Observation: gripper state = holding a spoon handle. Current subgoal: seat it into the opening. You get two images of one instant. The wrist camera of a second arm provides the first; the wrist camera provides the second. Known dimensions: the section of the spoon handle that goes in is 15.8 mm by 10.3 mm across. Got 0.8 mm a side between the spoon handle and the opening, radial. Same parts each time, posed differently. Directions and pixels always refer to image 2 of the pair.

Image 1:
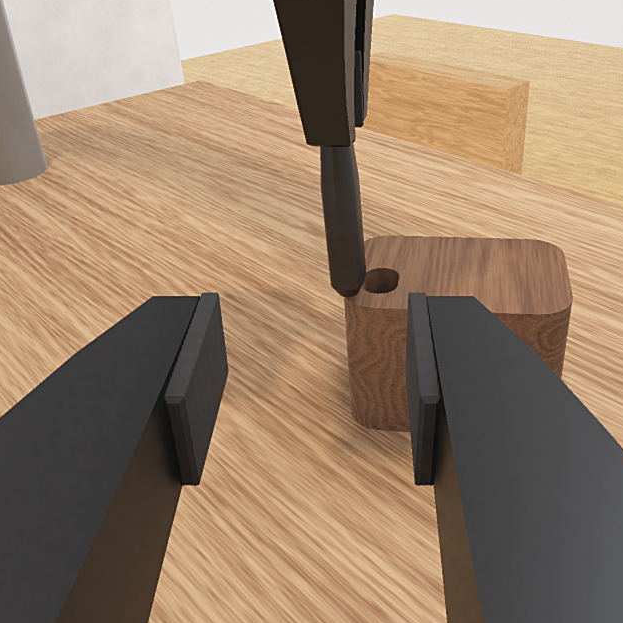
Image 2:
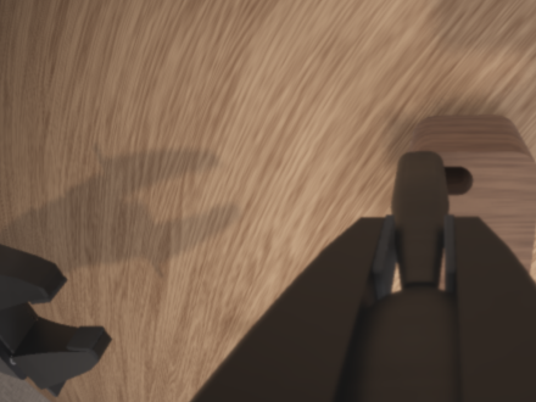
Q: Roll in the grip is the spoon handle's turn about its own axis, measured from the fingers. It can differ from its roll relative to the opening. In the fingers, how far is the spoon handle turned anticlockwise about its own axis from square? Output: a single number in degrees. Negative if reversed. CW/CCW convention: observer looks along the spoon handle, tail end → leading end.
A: 0
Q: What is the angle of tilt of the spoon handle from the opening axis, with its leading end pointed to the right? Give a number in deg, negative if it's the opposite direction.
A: -3
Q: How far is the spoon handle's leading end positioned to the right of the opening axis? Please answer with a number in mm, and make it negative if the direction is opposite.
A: -11

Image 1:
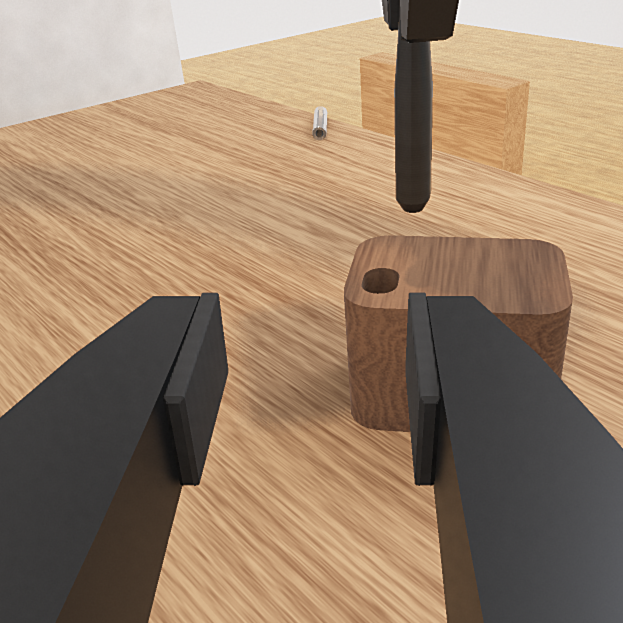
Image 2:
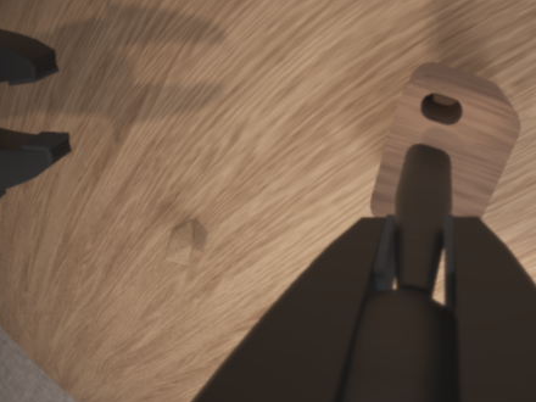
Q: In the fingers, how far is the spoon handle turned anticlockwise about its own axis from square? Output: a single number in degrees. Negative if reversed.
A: -19
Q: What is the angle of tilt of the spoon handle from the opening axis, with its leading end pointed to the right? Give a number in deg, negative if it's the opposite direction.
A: 0
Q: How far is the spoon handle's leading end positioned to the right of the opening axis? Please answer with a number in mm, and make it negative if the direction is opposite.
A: -3

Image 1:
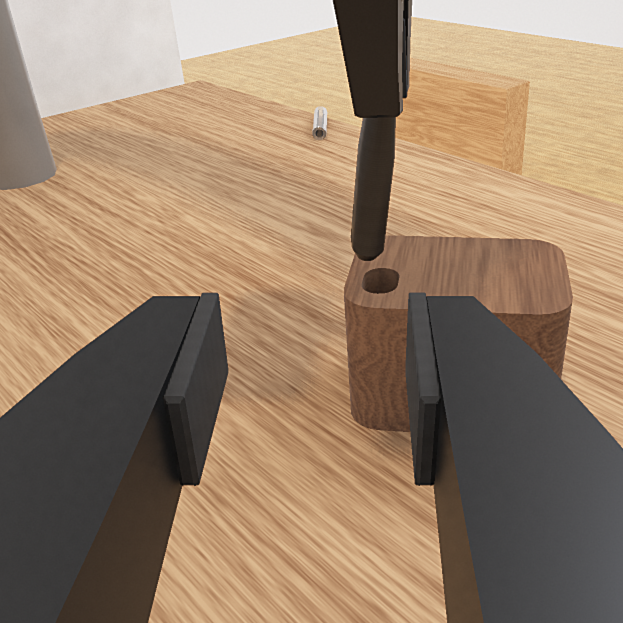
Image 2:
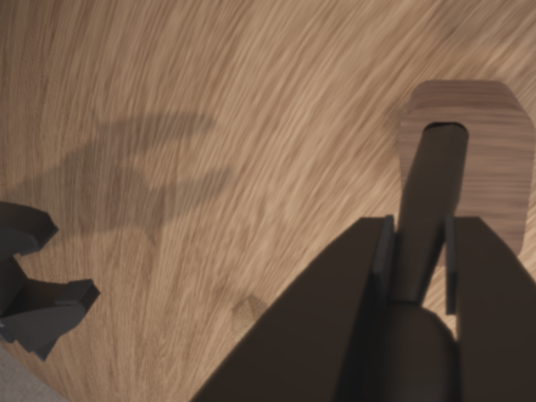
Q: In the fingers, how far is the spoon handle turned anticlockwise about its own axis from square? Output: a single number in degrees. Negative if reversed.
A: +13
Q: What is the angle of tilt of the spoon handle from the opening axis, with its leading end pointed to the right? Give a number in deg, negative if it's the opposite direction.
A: +7
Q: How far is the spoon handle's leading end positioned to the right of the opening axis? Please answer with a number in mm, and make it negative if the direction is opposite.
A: 0

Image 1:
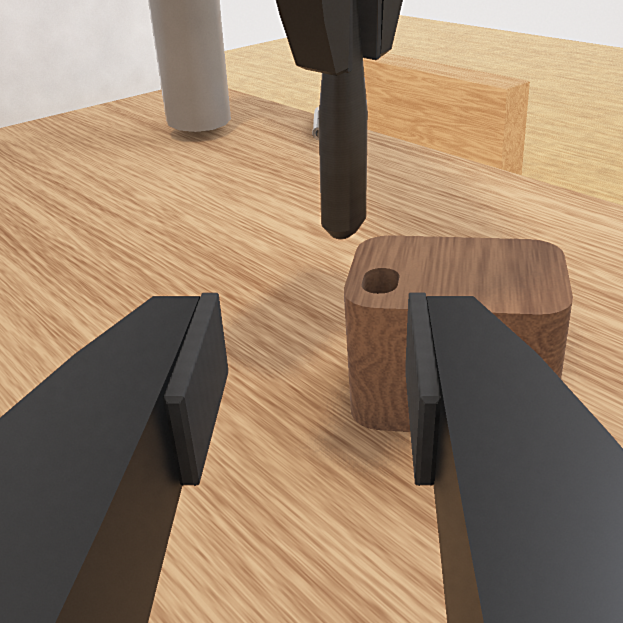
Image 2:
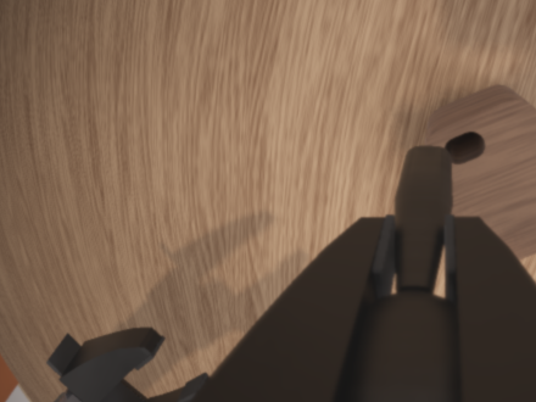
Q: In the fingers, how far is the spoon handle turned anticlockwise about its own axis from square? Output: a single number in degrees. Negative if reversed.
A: -1
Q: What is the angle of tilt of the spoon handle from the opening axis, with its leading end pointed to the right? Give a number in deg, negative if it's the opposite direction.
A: +1
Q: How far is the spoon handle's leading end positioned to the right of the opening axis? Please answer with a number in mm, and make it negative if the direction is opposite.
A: -14
